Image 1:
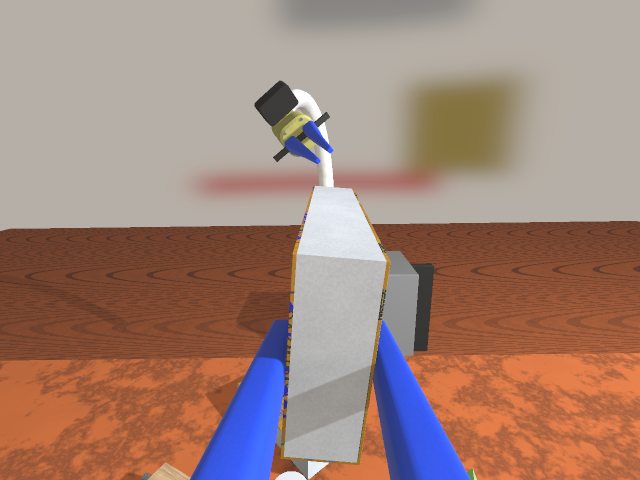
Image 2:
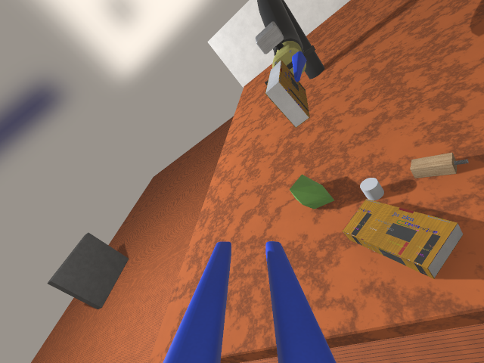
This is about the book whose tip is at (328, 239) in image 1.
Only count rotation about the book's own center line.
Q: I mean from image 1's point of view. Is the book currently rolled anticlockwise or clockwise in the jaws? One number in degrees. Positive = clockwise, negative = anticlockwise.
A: +5
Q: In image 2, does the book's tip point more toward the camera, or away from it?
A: Toward
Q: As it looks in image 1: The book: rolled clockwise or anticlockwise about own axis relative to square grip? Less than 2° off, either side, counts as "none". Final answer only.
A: Clockwise
